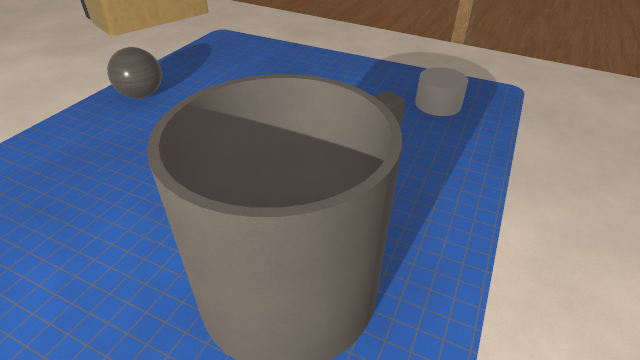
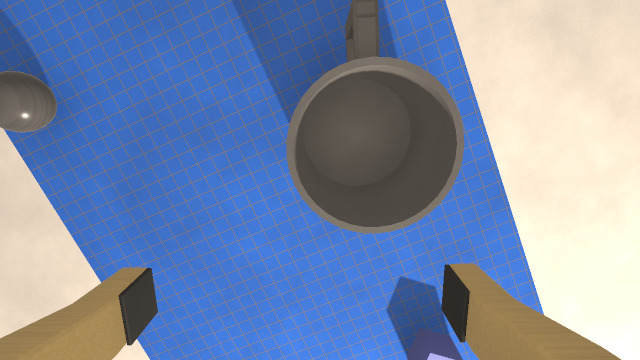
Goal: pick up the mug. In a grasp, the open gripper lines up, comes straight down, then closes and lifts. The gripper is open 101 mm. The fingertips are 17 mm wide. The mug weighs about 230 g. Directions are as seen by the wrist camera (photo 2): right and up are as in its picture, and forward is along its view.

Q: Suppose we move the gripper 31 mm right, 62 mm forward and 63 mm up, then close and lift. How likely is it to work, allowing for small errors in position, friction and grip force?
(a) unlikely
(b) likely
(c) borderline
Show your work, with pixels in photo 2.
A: Open fingertips: (269, 135) and (457, 131)
Their height above the table: 65 mm
Way in: clear.
The fingers overlap it by 23 mm from their tips.
Width at the pads: 83 mm
Once gripped, the pads press on it head-on.
Weight: about 230 g
Center of mass: (362, 129), 1 mm horizontally from the middle of where it's gripped
The pads can hold that.
Answer: b
